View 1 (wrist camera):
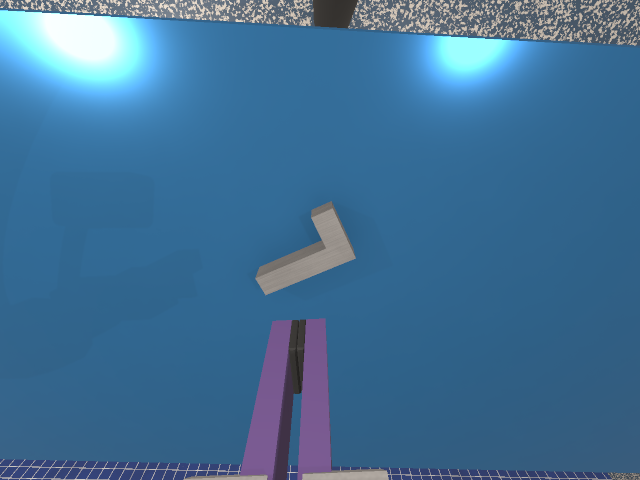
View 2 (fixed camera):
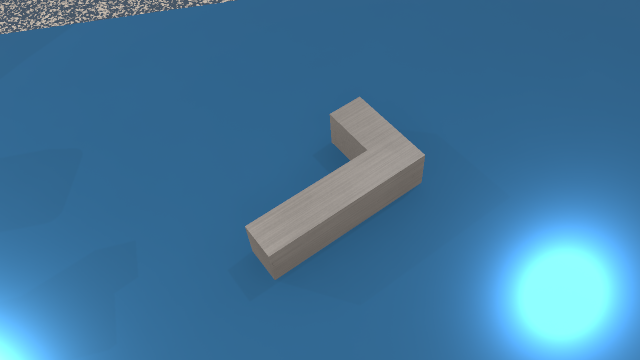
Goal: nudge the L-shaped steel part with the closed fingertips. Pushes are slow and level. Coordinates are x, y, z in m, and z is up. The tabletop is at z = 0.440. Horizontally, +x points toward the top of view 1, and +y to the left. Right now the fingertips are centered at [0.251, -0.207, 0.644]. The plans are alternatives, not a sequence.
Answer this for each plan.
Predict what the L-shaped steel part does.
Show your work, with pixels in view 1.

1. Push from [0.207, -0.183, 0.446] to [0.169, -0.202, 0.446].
Center of mass: [311, 253]
Path: [287, 241] to [307, 273]
Looking along the push, its line passes 0.016 m right of the center of mass.
Pushing on the right turns it counterclockwise.
Answer: It slides, and turns counterclockwise by about 40° (seen from above).

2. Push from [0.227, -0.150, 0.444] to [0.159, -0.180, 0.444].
Center of mass: [311, 253]
Path: [253, 221] to [286, 281]
Looking along the push, its line passes 0.039 m right of the center of mass.
Pushing on the right turns it counterclockwise.
Answer: It slides, and turns counterclockwise by about 35° (seen from above).

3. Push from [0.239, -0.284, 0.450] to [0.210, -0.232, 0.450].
Center of mass: [311, 253]
Path: [391, 210] to [336, 239]
Looking along the push, its line passes 0.001 m right of the center of mass.
That leaves almost no lever to turn it.
Answer: It slides along with almost no turn.

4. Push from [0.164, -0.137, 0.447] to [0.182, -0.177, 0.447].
Center of mass: [311, 253]
Path: [245, 278] to [282, 263]
The line of the push goes through the center of mass.
That leaves almost no lever to turn it.
Answer: It slides along with almost no turn.

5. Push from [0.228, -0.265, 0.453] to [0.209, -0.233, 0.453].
Center of mass: [311, 253]
Path: [371, 223] to [337, 241]
Looking along the push, its line passes 0.001 m left of the center of mass.
That leaves almost no lever to turn it.
Answer: It slides along with almost no turn.

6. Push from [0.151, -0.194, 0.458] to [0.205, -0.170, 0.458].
Center of mass: [311, 253]
Path: [298, 295] to [272, 247]
Looking along the push, its line passes 0.030 m left of the center of mass.
Pushing on the left turns it clockwise.
Answer: It slides, and turns clockwise by about 50° (seen from above).
